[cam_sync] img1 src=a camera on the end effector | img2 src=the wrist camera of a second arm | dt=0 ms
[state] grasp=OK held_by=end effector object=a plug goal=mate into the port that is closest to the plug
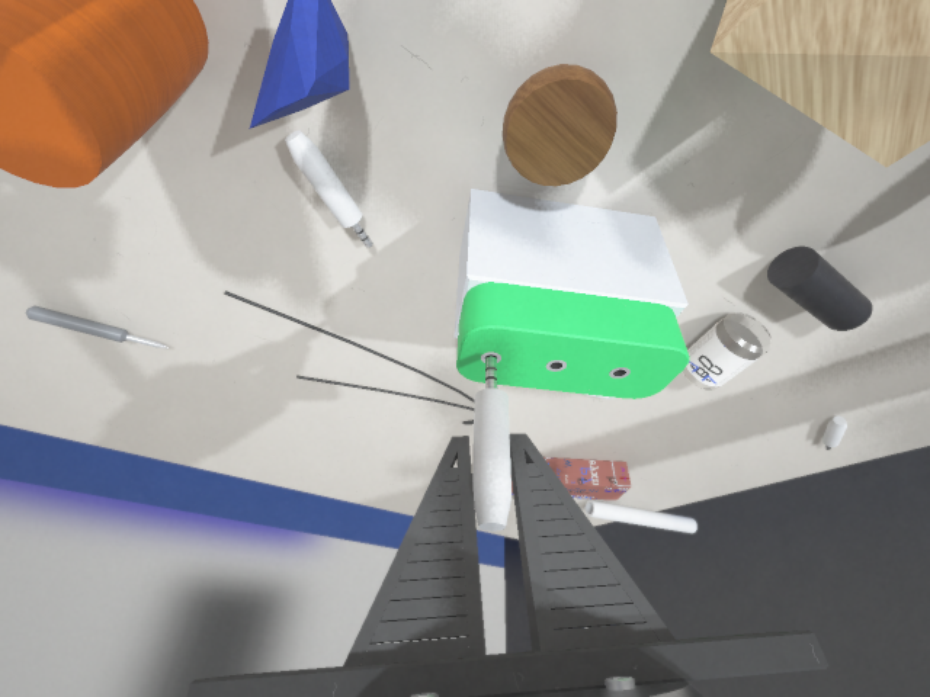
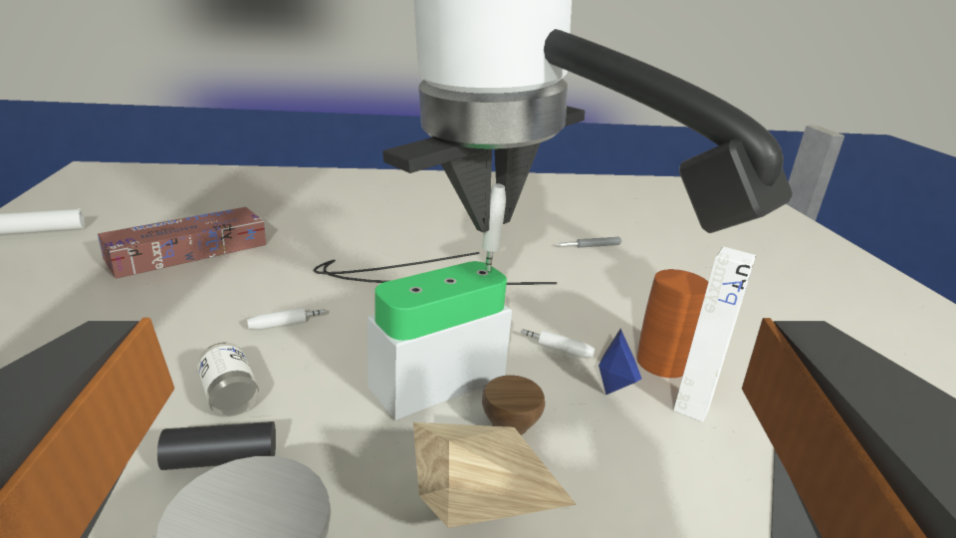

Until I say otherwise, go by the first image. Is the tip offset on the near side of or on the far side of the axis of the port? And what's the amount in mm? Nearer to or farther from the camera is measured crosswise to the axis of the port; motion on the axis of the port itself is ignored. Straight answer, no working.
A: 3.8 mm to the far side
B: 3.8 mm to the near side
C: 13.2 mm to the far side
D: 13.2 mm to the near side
B

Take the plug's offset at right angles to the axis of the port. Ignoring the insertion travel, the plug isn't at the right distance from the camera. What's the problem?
It's too close to the camera.

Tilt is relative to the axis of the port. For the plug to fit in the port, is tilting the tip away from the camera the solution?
No

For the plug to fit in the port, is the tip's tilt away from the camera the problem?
Yes

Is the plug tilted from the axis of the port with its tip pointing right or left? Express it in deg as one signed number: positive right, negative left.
-0.3

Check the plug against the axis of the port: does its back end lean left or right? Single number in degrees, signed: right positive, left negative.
0.3
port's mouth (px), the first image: (491, 358)
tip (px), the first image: (491, 358)
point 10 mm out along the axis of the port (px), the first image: (491, 385)
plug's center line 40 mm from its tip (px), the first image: (491, 487)
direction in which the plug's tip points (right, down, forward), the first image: [0.03, -0.77, 0.63]
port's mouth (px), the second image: (482, 272)
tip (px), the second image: (487, 270)
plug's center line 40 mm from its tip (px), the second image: (496, 203)
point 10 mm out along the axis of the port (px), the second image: (483, 256)
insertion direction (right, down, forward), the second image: [-0.07, 0.89, 0.44]
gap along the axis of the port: 3.0 mm
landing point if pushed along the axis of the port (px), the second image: (487, 275)
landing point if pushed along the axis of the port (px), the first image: (491, 351)

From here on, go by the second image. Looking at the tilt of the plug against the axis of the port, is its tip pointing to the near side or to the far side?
far side

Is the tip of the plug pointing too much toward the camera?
No

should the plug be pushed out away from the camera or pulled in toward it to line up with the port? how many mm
pushed out away from the camera, 2.5 mm
